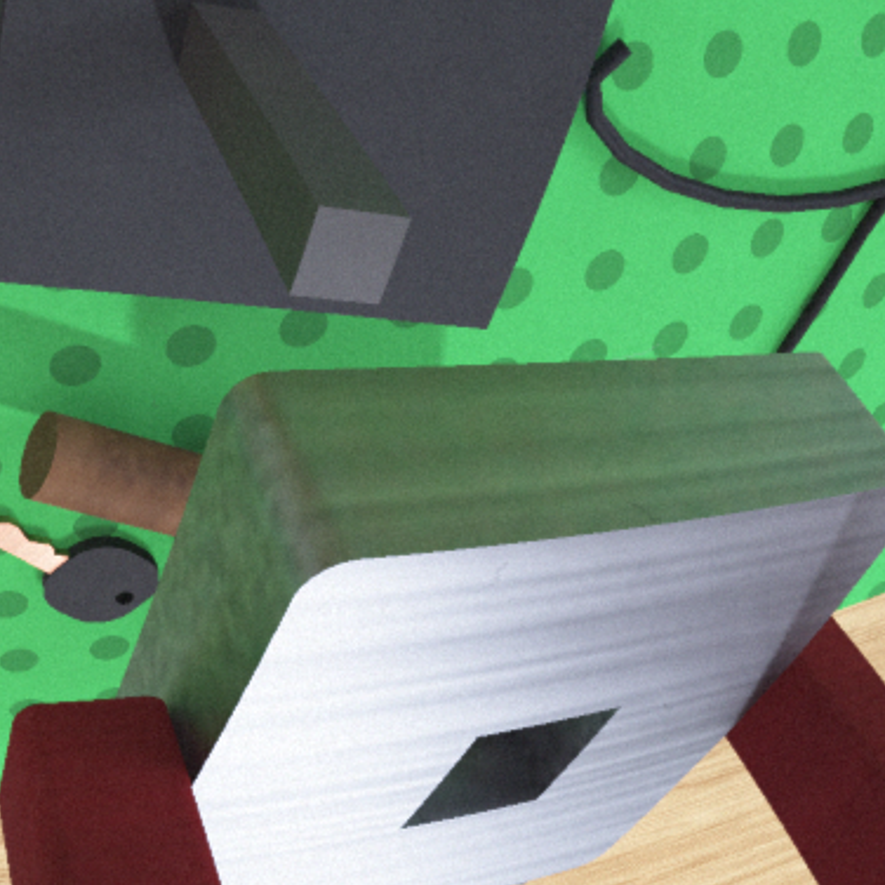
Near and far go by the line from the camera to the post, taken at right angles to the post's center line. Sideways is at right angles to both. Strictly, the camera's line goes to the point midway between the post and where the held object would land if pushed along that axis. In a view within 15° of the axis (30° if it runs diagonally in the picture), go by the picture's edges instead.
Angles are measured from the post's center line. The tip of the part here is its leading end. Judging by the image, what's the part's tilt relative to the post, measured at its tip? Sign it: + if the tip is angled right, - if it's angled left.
-3°

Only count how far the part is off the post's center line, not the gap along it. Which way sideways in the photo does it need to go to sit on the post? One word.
right

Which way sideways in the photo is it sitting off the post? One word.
left

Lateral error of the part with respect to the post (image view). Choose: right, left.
Left

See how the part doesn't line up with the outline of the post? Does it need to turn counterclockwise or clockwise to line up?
clockwise

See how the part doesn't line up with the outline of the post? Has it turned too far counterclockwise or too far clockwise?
counterclockwise

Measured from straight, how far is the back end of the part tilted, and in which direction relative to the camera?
5°, away from the camera
